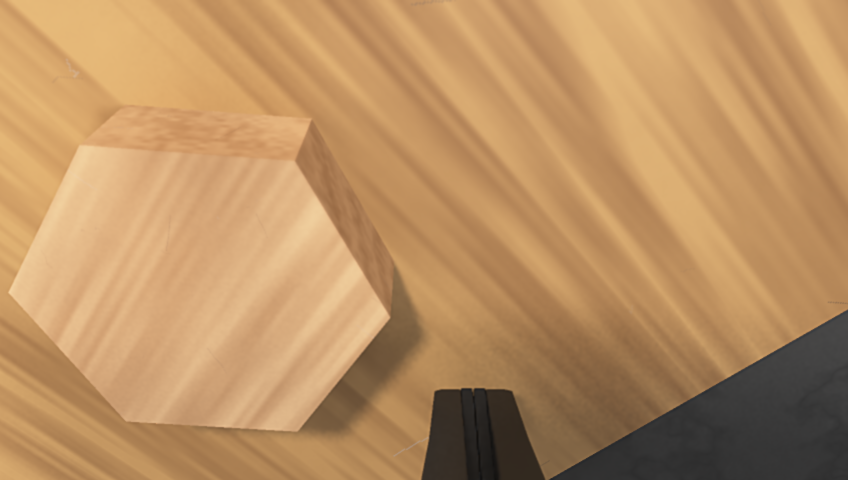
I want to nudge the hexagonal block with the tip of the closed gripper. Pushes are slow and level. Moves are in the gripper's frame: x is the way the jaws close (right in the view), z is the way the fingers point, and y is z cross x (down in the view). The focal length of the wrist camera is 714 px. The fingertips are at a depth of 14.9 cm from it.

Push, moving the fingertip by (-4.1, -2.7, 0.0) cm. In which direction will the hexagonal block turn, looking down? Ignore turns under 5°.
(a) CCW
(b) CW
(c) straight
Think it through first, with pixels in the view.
The push goes from (472, 399) to (262, 288).
In the view, it goes mostly left.
The center of mass is at (215, 275). Projected to the push's height, it's at (219, 266).
The push's line passes through the center of mass.
Pushing left, through the center of mass, slides it with almost no turn.
Answer: c
